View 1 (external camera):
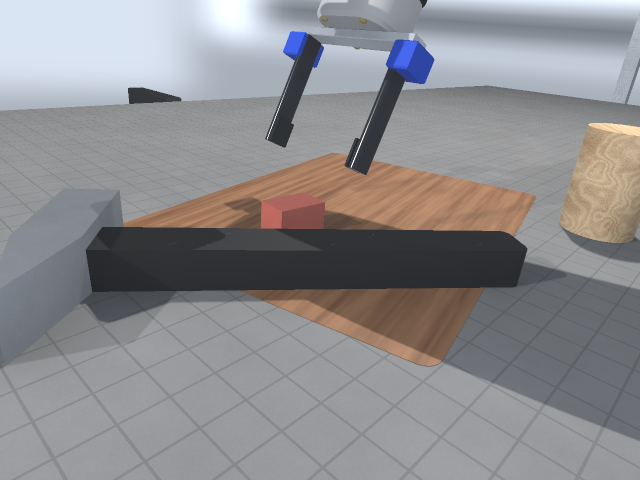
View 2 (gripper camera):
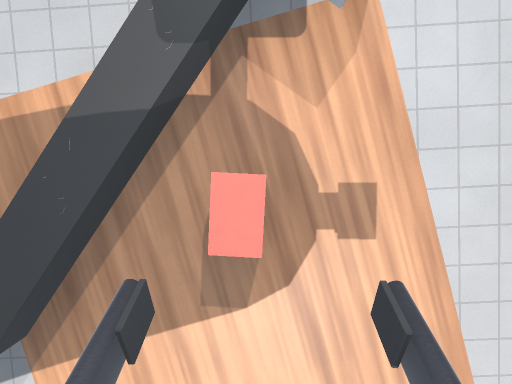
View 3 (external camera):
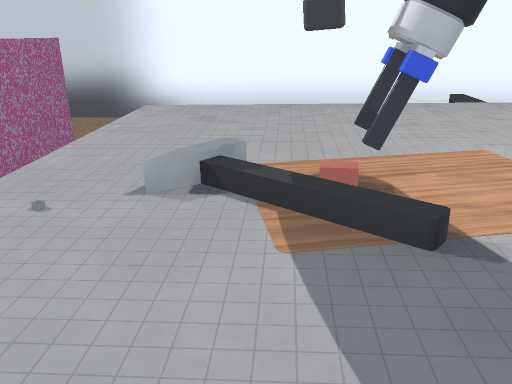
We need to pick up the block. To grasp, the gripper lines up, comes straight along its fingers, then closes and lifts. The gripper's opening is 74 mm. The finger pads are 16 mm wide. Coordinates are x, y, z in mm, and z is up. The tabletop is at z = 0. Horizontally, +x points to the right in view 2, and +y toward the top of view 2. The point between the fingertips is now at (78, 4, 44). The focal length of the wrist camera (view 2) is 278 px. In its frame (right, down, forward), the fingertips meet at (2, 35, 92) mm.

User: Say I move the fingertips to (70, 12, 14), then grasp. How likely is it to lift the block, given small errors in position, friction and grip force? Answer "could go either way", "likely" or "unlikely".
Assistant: likely
